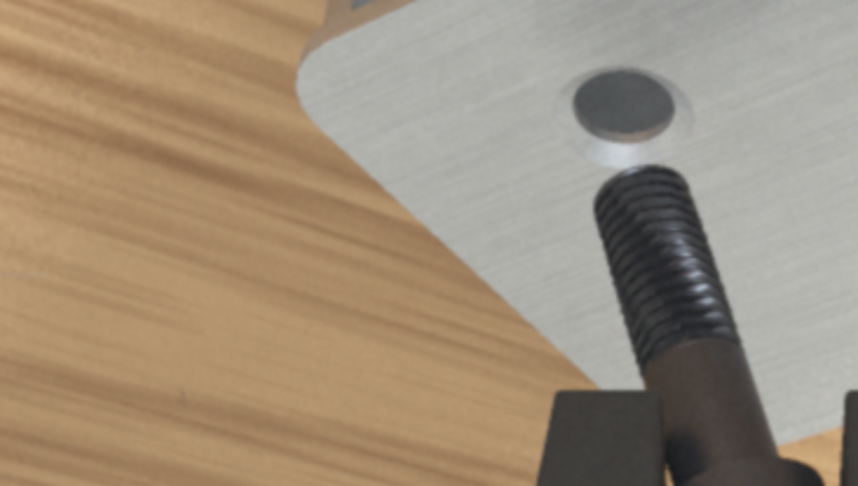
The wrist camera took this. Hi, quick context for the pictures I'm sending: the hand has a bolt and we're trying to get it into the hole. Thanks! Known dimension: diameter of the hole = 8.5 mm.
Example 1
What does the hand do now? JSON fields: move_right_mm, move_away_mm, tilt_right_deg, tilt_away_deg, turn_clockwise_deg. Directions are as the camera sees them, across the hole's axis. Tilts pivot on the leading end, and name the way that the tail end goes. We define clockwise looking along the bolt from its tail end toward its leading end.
{"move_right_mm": -1.7, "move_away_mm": 2.4, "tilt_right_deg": -15, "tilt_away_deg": 2, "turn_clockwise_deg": 0}
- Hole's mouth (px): (623, 118)
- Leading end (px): (640, 198)
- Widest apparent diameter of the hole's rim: 103 px
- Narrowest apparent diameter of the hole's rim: 73 px
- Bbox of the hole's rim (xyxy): [571, 81, 674, 154]
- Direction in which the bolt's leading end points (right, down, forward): [-0.27, -0.79, 0.55]
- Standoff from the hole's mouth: 10.7 mm
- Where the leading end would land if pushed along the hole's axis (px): (645, 98)
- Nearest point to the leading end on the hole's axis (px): (617, 217)
